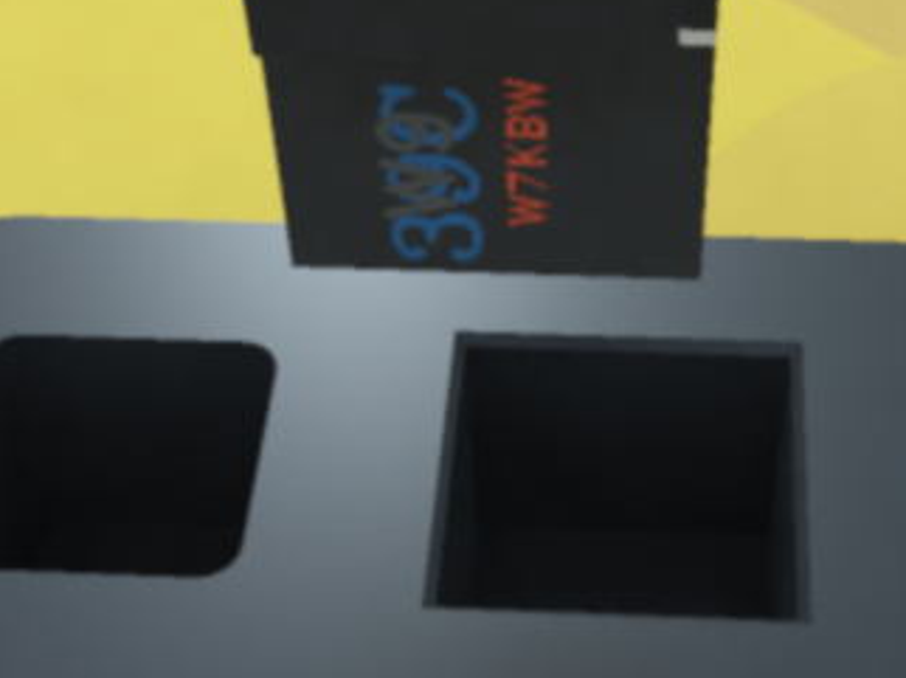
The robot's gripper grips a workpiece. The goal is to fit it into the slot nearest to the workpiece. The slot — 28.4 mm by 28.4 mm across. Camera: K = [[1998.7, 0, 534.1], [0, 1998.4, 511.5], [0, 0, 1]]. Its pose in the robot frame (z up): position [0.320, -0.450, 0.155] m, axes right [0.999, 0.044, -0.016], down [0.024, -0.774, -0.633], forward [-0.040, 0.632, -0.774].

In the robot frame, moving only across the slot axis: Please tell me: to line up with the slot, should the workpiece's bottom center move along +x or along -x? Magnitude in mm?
+x, 9 mm

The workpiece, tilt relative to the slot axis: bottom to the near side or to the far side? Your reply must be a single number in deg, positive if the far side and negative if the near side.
0.0

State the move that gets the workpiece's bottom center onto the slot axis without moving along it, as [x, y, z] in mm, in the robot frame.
[8.5, -2.0, 0.0]

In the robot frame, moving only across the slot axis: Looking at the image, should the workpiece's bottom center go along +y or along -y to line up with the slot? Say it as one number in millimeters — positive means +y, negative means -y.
-2

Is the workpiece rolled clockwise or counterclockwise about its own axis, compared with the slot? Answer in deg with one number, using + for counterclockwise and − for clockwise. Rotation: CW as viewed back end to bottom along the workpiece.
0.0

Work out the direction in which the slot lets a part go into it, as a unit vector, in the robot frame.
[0.00, 0.00, -1.00]

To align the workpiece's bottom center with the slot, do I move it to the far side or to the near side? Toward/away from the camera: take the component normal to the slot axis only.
near side

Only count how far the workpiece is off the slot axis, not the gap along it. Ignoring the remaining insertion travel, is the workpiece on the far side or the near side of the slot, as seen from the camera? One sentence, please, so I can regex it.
It is on the far side.
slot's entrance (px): (622, 468)
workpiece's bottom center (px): (509, 149)
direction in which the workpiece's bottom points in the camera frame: [0.02, 0.63, 0.77]
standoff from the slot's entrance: 32 mm
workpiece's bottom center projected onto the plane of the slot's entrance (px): (519, 447)
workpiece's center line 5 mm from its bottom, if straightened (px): (507, 93)
